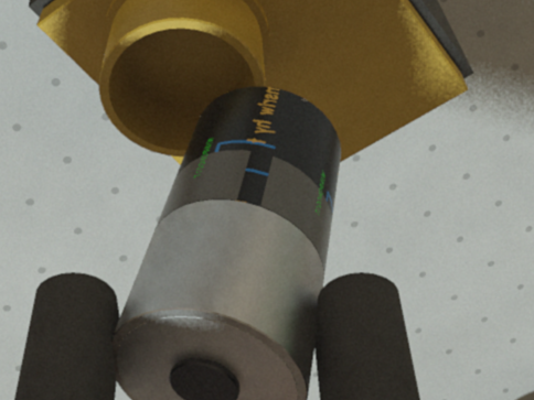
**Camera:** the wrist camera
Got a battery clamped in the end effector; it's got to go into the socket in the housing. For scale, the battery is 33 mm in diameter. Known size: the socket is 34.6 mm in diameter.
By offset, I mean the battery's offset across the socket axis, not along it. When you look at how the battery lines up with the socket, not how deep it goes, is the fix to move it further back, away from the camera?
No
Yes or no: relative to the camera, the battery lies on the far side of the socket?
Yes
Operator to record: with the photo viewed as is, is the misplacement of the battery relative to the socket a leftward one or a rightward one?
Rightward
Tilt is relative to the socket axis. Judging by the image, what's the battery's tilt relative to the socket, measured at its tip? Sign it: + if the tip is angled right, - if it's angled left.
12°
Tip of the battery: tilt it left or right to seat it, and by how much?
Left by 12°
